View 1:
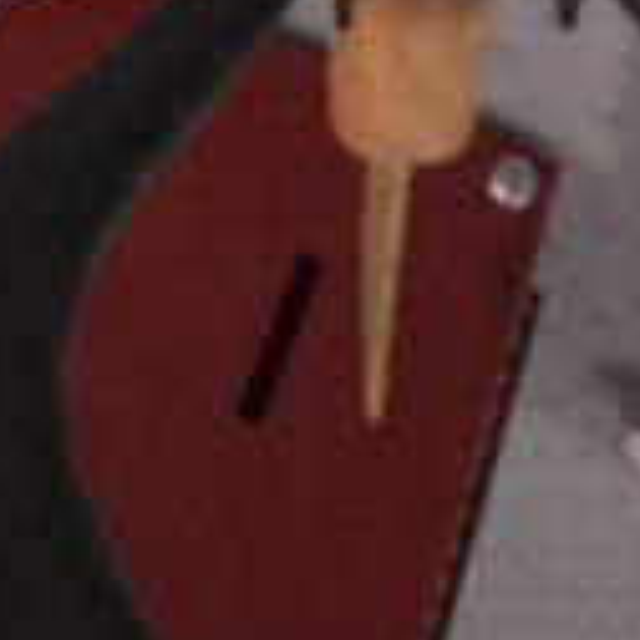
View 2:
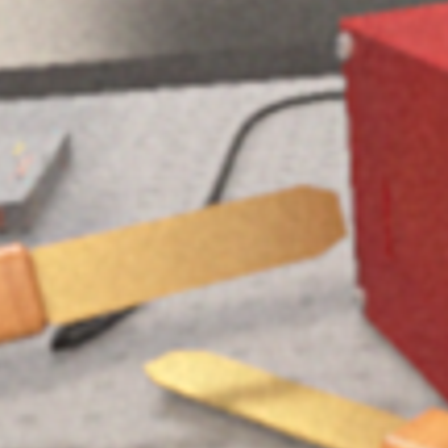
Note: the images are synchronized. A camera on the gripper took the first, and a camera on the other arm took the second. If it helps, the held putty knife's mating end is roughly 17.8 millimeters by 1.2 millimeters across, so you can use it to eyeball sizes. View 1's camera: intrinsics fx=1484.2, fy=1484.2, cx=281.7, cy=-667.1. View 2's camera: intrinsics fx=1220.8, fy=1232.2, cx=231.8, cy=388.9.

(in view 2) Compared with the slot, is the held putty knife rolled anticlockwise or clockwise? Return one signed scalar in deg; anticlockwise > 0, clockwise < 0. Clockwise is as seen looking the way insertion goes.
25
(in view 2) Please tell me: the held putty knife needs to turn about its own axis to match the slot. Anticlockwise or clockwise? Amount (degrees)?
25° clockwise
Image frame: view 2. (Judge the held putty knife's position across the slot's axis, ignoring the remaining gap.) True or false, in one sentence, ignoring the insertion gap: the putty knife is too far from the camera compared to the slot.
True, it is too far from the camera.
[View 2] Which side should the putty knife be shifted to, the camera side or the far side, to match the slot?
The camera side, 10.9 mm.
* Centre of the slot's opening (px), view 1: [281, 334]
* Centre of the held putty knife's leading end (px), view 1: [367, 353]
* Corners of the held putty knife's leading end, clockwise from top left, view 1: [363, 302], [368, 302], [372, 406], [367, 406]
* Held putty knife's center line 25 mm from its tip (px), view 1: [375, 269]
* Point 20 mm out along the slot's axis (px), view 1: [277, 282]
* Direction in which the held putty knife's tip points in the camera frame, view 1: [0.00, 0.79, 0.61]
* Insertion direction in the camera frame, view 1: [0.02, 0.75, 0.66]
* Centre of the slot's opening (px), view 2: [387, 217]
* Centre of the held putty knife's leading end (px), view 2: [343, 212]
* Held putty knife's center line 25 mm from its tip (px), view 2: [244, 237]
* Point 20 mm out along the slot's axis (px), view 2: [305, 232]
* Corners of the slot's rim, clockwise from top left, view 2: [382, 173], [388, 177], [391, 260], [386, 255]
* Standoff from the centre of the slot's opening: 0.70 cm
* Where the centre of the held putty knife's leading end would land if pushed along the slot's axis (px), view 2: [370, 207]
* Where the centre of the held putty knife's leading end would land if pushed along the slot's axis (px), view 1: [366, 370]
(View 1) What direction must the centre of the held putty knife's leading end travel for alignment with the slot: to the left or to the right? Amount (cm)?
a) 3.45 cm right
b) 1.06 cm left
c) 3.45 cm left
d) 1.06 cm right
b
